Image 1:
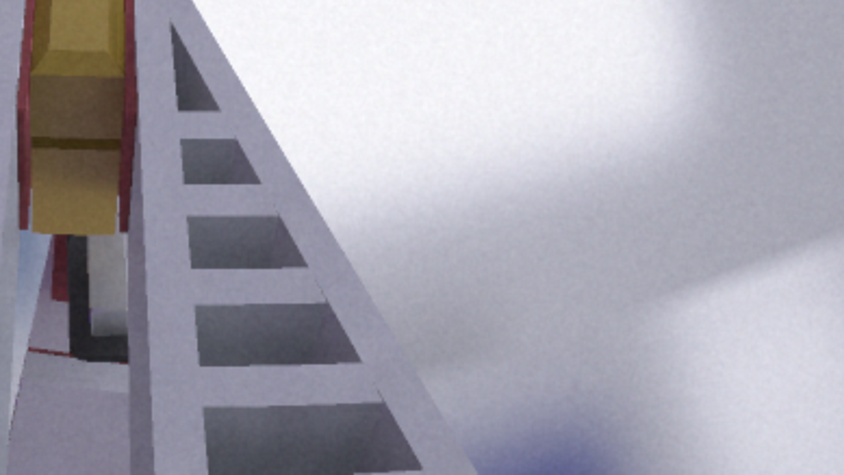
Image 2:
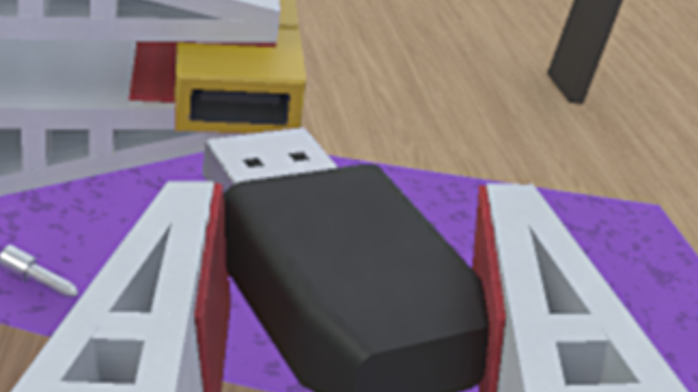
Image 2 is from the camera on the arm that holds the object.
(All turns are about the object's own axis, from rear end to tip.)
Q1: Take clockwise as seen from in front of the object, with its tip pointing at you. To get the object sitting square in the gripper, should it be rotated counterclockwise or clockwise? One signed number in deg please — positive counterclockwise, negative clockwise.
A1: -9
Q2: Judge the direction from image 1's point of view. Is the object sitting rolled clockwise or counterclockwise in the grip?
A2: counterclockwise
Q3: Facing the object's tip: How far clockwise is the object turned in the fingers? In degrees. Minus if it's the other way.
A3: -9
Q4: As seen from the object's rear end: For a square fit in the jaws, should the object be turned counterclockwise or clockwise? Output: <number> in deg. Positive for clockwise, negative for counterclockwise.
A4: -9
